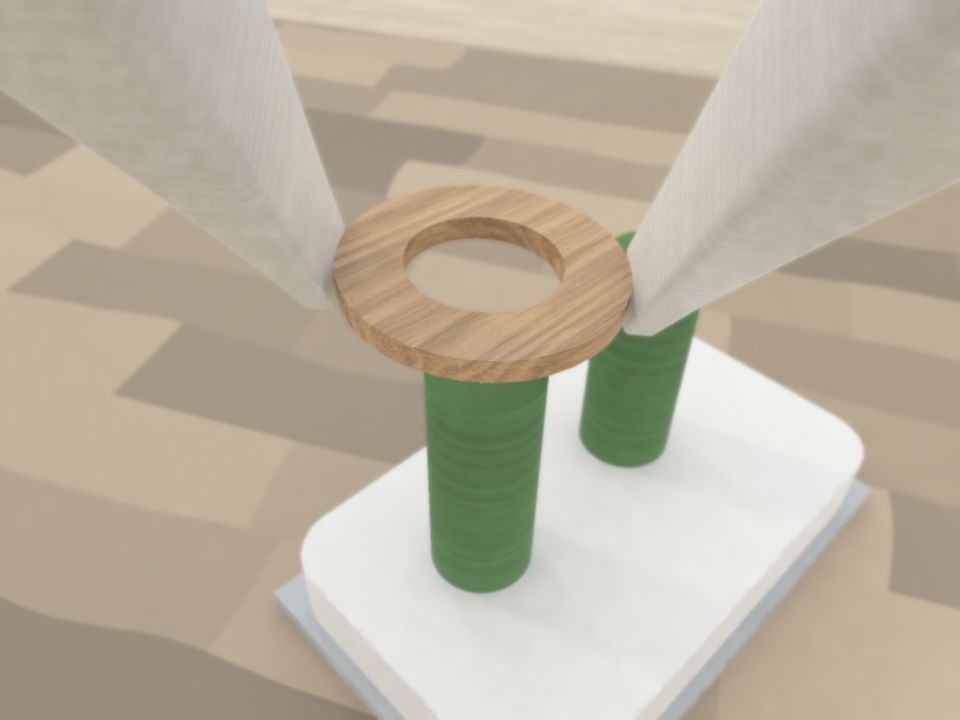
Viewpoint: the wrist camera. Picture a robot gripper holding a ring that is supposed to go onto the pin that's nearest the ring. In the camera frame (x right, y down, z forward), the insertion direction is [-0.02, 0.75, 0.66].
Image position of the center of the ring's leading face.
(482, 283)

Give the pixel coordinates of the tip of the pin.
(486, 370)

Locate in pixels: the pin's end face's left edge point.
(423, 368)

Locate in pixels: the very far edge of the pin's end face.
(487, 329)

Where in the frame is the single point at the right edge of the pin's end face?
(549, 371)

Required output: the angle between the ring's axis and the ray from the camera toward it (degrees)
53.4°

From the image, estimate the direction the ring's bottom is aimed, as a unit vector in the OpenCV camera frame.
[-0.07, 0.74, 0.67]

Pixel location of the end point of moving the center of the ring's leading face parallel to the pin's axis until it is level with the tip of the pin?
(480, 369)

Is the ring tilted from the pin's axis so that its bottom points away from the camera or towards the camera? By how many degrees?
away, 0.2°

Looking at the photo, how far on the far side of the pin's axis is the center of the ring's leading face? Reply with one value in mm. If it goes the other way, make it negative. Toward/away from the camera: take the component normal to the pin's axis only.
0.2
